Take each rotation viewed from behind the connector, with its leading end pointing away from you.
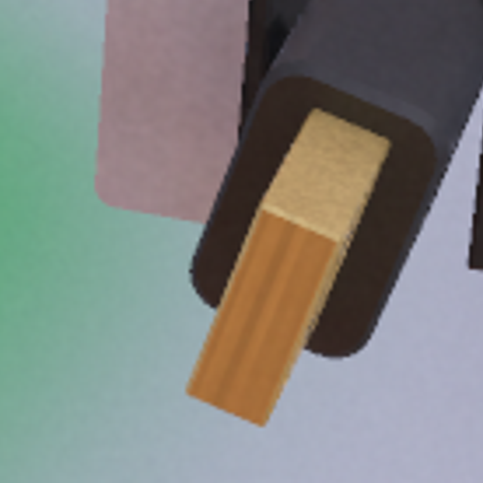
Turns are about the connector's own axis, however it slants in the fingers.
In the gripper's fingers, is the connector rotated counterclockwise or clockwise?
counterclockwise

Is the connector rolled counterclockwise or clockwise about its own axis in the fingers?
counterclockwise
